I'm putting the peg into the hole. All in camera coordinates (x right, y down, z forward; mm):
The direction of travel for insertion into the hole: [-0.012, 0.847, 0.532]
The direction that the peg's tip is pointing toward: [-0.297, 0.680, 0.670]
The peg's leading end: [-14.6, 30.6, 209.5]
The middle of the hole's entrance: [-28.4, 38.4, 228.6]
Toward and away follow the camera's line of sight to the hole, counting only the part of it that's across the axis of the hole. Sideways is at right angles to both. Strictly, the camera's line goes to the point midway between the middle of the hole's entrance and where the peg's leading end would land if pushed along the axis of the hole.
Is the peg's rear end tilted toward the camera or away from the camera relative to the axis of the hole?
Toward
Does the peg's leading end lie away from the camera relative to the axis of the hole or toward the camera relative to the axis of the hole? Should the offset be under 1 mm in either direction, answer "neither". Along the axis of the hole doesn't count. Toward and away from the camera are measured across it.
Toward
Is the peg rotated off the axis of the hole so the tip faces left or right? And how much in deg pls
Left, 15.0°
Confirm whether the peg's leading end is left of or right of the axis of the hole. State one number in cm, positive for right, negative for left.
1.2
